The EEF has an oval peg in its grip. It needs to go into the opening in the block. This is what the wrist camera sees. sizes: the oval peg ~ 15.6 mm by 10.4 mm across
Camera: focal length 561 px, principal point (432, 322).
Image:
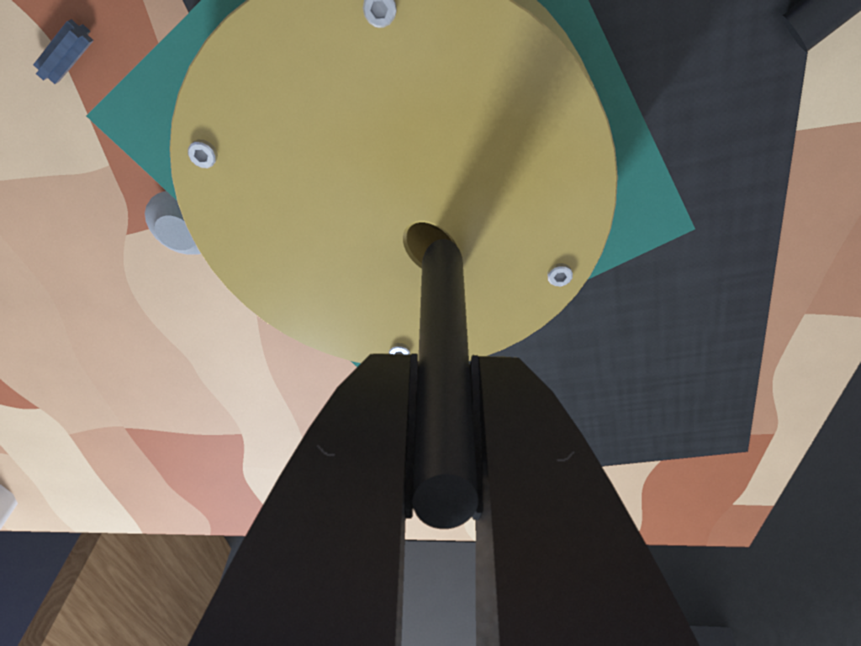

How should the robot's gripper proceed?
Tilt the oval peg's rear end 2.8 deg left, pivoting on its leading end. Turn it 36.9 deg counterclockwise, as seen from its rear end. Move the oval peg 3.1 mm left and 3.6 mm toward the camera. Then push it straight in.
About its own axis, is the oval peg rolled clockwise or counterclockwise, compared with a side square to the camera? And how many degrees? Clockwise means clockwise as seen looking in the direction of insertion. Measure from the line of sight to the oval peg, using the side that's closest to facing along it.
clockwise, 2.8 deg
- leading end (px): (442, 265)
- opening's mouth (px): (431, 249)
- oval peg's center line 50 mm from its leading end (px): (444, 416)
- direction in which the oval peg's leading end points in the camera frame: [0.01, -0.63, 0.77]
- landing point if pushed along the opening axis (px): (442, 261)
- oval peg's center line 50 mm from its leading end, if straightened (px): (430, 421)
